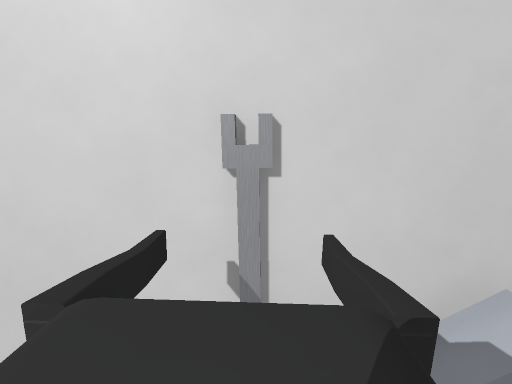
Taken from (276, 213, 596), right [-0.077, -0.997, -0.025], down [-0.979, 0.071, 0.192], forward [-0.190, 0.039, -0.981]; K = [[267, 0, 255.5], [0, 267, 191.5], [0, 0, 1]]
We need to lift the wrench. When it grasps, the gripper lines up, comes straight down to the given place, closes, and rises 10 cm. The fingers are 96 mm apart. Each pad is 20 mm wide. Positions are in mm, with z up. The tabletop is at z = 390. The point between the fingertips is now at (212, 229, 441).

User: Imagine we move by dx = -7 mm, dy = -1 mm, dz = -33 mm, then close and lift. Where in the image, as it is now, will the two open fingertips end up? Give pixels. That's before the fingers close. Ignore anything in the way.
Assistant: (184, 236) and (313, 240)

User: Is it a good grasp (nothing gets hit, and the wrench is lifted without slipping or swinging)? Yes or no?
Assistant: No

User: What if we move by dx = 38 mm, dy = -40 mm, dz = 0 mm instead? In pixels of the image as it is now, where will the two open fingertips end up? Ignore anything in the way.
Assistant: (224, 179) and (390, 183)
